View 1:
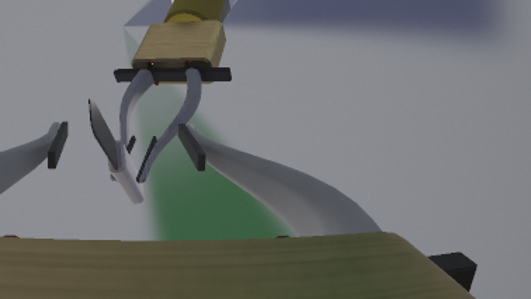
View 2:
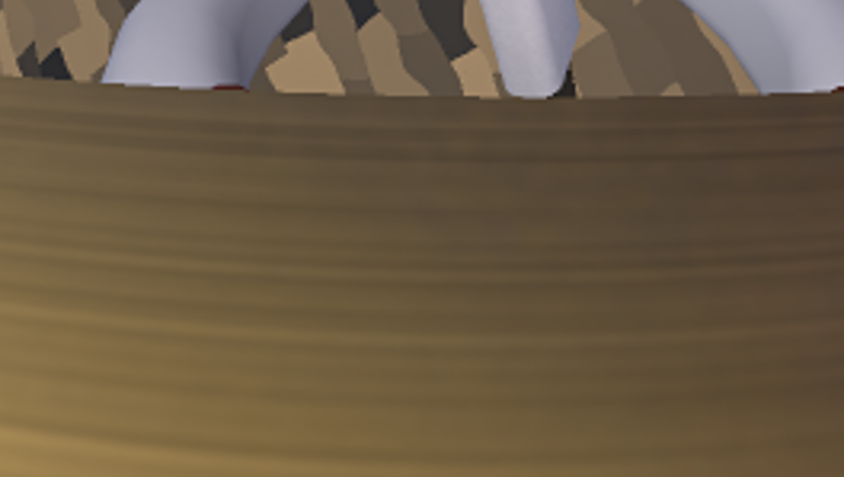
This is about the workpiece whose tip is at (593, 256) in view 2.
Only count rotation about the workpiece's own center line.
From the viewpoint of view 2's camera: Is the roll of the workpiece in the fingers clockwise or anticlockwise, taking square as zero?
clockwise
